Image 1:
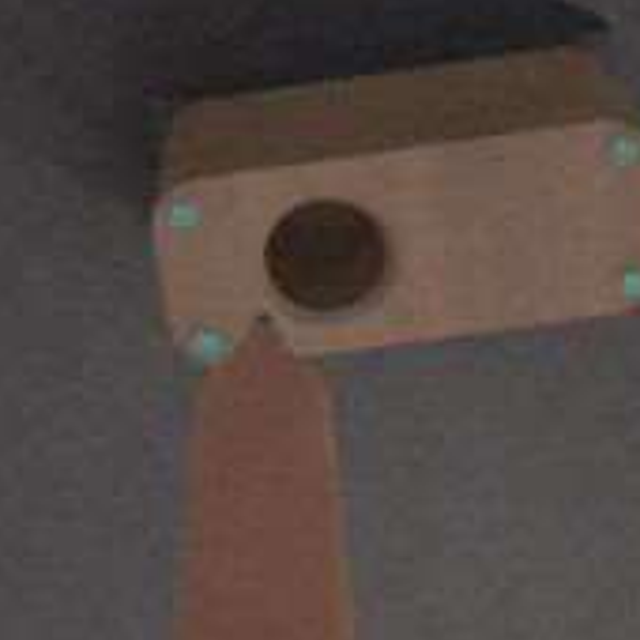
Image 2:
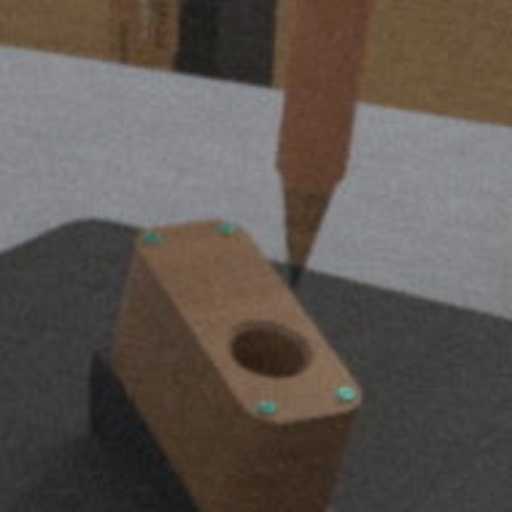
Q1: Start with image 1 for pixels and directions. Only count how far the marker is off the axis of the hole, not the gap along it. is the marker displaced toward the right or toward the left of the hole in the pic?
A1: toward the left

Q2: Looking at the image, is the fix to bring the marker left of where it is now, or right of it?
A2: The fix is to bring it right.

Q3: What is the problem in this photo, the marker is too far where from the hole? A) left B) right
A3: A

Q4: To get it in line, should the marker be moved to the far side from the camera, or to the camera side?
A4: To the far side from the camera, 3.4 mm.

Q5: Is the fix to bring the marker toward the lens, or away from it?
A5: Away from the lens, 3.4 mm.

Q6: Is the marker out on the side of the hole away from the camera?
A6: No

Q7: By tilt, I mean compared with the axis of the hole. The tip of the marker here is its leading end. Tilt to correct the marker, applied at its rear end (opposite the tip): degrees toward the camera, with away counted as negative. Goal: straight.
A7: -6°
